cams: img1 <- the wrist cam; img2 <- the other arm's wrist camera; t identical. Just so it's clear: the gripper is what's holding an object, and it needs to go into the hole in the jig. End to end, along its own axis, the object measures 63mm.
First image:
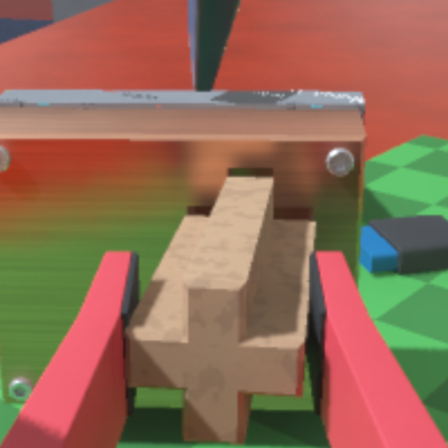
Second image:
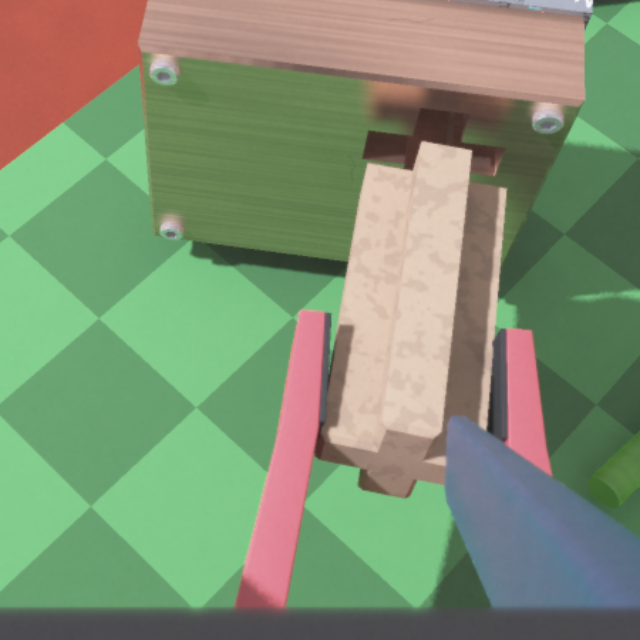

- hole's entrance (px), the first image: (249, 227)
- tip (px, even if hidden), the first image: (249, 238)
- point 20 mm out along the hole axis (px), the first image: (246, 263)
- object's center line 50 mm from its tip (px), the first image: (222, 332)
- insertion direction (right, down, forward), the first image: [0.06, -0.39, 0.92]
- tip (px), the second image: (432, 187)
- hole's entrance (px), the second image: (432, 153)
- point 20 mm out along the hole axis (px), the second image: (426, 234)
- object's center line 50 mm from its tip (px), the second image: (404, 399)
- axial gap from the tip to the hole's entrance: 9 mm
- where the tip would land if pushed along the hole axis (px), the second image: (434, 150)
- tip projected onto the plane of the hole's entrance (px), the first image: (251, 223)

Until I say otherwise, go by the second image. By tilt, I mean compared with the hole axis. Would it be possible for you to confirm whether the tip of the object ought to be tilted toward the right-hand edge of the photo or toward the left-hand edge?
It ought to be tilted toward the left-hand edge.

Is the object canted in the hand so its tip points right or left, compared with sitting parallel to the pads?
right

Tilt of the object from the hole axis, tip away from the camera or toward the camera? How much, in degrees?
away, 4.7 degrees

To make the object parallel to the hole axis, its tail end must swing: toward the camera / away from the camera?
away

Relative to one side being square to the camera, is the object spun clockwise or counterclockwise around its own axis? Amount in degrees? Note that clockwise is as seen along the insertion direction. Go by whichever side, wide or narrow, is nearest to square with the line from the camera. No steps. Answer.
clockwise, 6.9 degrees

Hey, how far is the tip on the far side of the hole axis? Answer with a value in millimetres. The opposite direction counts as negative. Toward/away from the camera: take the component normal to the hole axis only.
-1

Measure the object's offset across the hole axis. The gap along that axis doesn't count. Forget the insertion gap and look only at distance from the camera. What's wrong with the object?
Too close to the camera.
